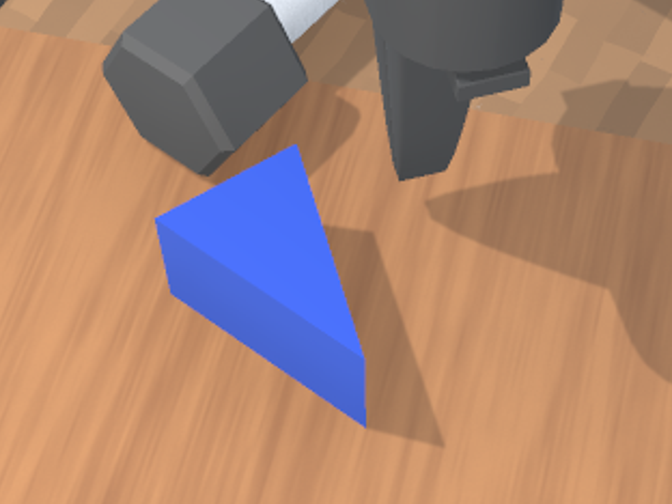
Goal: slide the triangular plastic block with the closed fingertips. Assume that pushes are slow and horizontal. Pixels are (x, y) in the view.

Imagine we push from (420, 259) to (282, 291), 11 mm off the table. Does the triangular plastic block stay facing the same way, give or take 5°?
Yes
